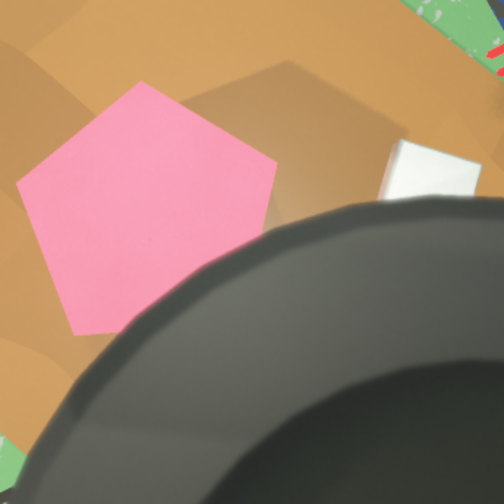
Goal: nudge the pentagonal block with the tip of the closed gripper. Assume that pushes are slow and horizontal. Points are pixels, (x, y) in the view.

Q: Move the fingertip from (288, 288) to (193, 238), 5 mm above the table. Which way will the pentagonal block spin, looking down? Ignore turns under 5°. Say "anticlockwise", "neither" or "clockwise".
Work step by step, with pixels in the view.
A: In the view, it goes mostly left.
The center of mass is at (156, 220). Projected to the push's height, it's at (160, 222).
The push's line passes through the center of mass.
Pushing left, through the center of mass, slides it with almost no turn.
Answer: neither
